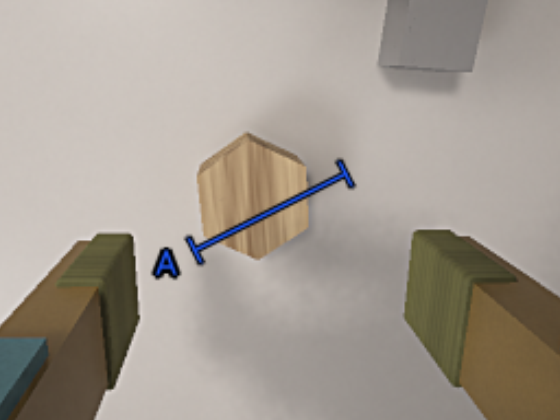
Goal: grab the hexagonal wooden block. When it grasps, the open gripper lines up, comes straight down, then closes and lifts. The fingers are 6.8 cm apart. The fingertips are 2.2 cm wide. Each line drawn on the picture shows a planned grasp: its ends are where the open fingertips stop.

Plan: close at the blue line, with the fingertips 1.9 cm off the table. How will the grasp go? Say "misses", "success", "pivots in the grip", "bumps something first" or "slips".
success
